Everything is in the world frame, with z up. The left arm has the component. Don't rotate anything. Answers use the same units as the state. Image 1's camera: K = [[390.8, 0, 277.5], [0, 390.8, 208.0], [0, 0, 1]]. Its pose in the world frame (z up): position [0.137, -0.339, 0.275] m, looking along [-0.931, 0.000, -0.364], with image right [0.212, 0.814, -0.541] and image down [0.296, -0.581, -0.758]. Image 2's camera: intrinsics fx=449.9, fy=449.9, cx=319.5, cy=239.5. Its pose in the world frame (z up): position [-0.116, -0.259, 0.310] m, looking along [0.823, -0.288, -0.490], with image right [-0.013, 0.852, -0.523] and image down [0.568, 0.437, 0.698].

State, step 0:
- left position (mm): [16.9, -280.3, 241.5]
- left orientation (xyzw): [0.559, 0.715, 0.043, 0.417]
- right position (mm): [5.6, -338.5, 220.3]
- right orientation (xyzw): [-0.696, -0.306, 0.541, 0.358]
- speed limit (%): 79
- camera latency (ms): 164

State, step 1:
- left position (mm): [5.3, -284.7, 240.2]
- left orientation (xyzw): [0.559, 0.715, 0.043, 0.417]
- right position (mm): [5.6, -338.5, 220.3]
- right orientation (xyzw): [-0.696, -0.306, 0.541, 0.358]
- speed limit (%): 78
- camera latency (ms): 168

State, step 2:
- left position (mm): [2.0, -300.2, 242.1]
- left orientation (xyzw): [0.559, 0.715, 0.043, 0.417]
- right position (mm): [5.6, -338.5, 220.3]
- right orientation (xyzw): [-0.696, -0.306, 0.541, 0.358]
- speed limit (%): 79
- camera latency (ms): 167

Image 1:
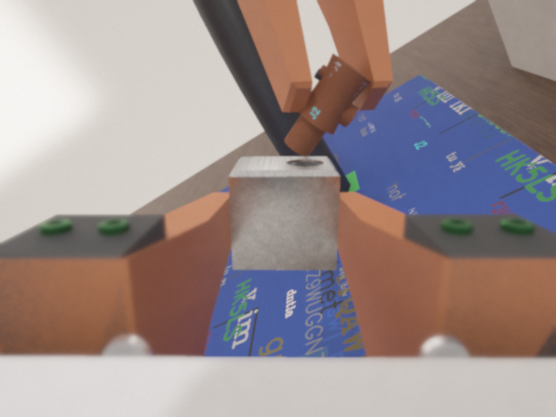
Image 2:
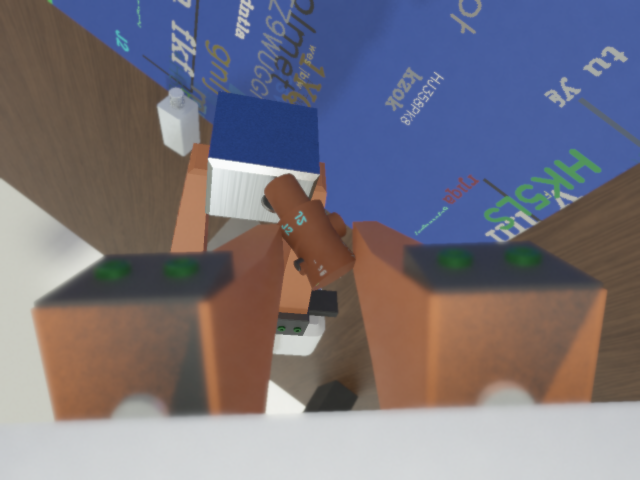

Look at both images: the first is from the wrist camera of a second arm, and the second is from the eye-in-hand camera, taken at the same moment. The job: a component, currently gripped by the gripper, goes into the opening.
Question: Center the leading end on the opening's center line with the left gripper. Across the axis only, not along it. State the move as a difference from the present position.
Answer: [13.2, -0.3, 0.2]
